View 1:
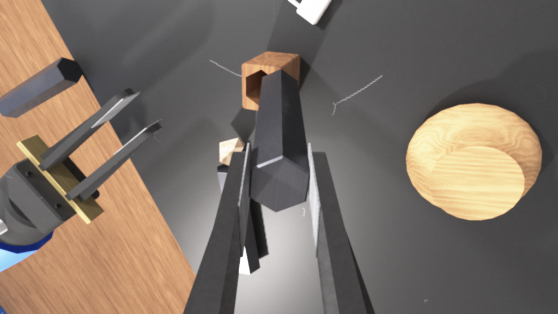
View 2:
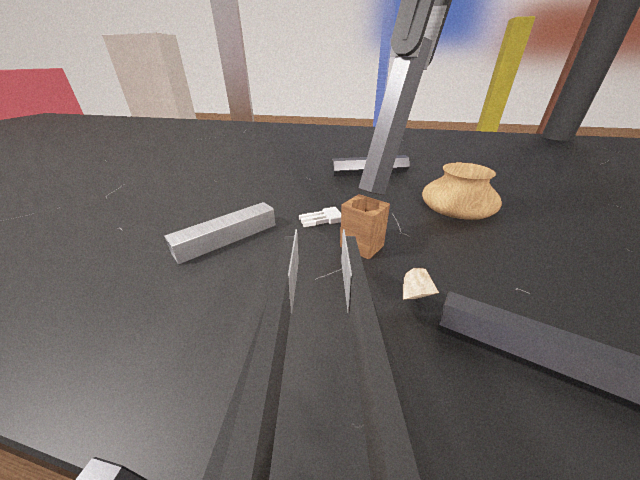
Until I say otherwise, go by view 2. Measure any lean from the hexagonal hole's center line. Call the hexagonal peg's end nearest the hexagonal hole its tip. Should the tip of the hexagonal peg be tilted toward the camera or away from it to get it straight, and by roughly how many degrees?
Away from the camera, 17°
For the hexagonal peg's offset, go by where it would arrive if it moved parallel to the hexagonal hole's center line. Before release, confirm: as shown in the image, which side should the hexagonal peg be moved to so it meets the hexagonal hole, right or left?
Left
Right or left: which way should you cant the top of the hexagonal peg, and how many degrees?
Left, 11 degrees
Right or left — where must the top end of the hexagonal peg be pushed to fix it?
It must be pushed to the left.
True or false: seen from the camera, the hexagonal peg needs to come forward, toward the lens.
True
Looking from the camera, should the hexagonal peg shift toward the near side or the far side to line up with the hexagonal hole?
Near side
